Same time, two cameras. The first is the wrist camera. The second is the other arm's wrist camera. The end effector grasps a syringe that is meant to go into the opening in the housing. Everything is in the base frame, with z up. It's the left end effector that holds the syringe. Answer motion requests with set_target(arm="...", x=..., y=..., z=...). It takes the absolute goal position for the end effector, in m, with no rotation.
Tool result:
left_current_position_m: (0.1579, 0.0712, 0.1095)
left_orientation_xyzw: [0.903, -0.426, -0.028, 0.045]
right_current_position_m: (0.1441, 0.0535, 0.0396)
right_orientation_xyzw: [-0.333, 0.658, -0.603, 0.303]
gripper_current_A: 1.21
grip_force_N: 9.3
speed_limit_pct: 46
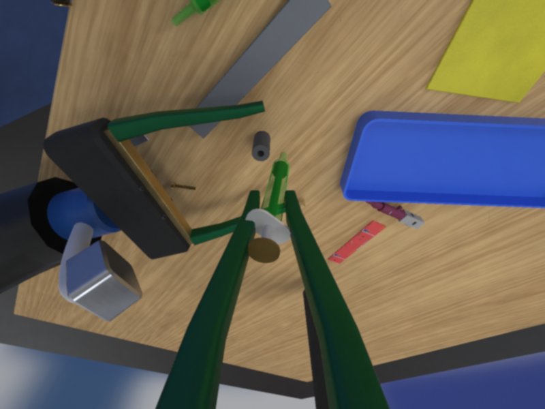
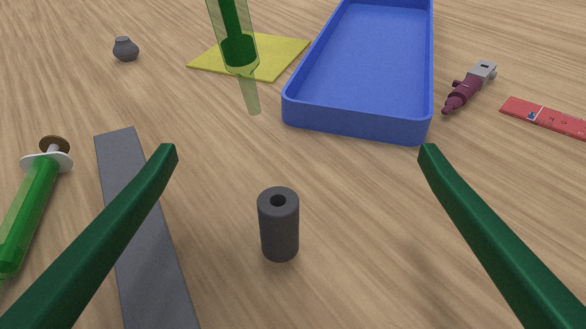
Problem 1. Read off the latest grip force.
9.3 N

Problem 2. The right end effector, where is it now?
(0.1441, 0.0535, 0.0396)

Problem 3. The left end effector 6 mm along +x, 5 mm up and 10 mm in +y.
set_target(arm="left", x=0.1639, y=0.0812, z=0.1145)

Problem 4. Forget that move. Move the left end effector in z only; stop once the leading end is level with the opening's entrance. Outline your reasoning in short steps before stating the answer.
Now at (0.1579, 0.0712, 0.1095)
Move by (0.0000, 0.0000, -0.0249)
x: 0.1579 + 0.0000 = 0.1579
y: 0.0712 + 0.0000 = 0.0712
z: 0.1095 - 0.0249 = 0.0846
Final answer: set_target(arm="left", x=0.1579, y=0.0712, z=0.0846)
